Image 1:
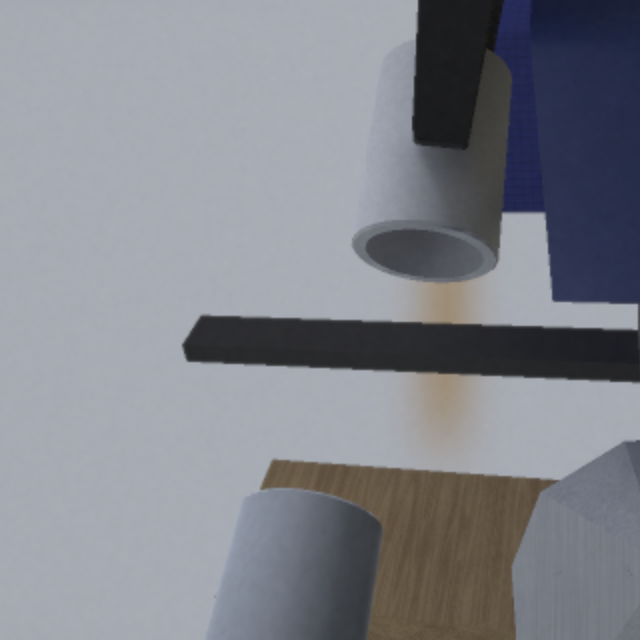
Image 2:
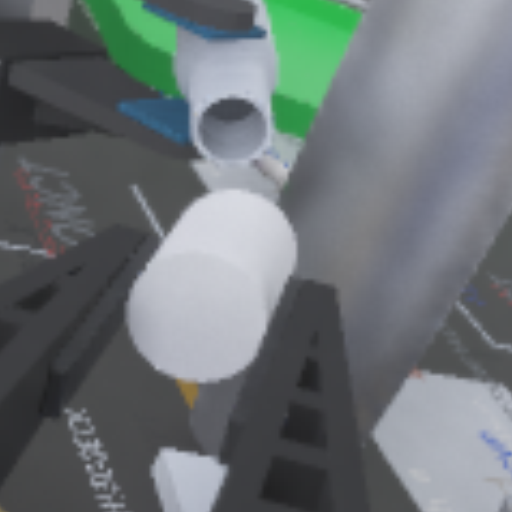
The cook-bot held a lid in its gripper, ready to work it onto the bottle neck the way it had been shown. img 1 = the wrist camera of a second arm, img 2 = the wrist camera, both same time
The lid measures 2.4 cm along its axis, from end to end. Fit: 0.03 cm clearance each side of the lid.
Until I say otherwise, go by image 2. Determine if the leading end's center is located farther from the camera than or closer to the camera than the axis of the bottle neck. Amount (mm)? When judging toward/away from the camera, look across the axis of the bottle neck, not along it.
farther, 6.0 mm
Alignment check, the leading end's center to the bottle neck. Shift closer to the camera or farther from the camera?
closer
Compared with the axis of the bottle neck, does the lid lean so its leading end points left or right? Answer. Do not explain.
right
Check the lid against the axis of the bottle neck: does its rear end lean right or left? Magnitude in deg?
left, 12.2°
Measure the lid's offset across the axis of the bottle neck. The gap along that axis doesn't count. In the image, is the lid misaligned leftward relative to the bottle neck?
Yes
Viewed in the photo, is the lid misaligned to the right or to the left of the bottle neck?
Left
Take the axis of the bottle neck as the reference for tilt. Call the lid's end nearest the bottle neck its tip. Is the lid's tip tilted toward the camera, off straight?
No.
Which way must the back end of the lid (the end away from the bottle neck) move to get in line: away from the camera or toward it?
Away from the camera
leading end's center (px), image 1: (424, 255)
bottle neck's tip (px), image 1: (312, 517)
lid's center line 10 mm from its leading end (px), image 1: (433, 175)
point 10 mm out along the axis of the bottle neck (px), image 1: (334, 408)
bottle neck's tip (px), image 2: (232, 129)
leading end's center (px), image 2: (235, 247)
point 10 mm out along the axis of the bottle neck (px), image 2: (234, 152)
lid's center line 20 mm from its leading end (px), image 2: (203, 305)
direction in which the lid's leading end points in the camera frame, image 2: [0.00, -0.28, 0.96]
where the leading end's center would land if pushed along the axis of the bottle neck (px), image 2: (229, 167)
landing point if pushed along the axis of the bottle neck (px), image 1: (382, 532)
